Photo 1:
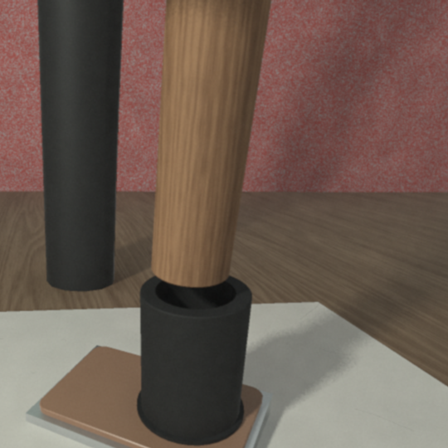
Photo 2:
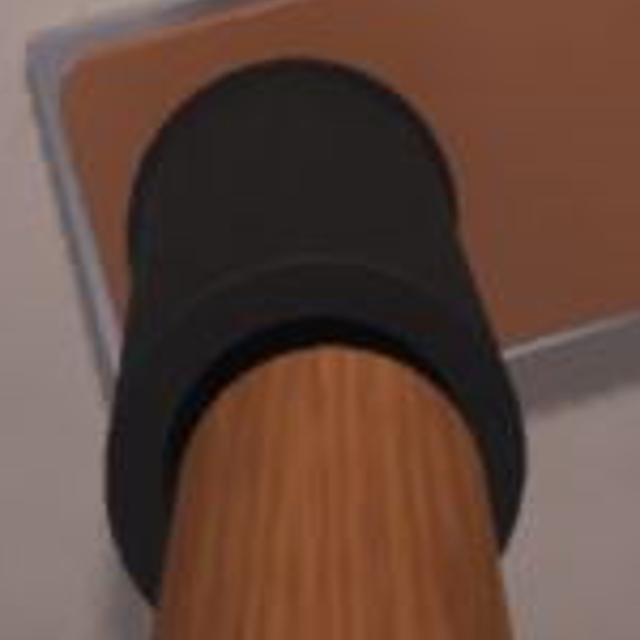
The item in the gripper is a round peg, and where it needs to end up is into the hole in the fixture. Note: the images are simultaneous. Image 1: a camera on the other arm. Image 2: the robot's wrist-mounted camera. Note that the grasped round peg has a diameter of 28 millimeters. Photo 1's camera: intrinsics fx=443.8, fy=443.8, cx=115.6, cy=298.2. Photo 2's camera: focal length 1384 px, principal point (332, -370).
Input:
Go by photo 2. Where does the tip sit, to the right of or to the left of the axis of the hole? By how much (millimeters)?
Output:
right, 1.0 mm
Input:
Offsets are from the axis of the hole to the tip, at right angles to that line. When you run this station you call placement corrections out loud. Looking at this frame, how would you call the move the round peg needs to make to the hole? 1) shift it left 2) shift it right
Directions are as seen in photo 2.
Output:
1
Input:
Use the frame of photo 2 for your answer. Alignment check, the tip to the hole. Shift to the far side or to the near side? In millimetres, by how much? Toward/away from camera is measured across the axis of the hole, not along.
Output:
far side, 2.8 mm
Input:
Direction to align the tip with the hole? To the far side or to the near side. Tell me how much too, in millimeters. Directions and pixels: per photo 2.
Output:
far side, 2.8 mm
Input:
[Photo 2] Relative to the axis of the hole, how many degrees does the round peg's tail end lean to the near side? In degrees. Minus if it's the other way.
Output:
1
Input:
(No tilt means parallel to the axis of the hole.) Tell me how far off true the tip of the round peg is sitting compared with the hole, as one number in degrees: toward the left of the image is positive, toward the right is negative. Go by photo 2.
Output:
-4°
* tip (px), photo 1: (189, 268)
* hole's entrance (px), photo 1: (195, 290)
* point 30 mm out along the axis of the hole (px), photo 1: (198, 212)
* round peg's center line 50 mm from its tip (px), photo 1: (205, 121)
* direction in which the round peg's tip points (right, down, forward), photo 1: [-0.01, 0.87, 0.50]
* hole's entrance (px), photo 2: (317, 469)
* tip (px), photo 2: (332, 502)
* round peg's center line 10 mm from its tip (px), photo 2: (332, 578)
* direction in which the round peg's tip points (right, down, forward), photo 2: [0.00, 0.00, 1.00]
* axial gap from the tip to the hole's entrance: 9.6 mm
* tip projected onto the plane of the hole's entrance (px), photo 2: (325, 440)
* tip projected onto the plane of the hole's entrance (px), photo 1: (188, 292)
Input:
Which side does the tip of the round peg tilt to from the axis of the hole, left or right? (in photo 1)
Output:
left
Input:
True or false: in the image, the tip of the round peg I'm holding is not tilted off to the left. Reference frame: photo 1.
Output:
False
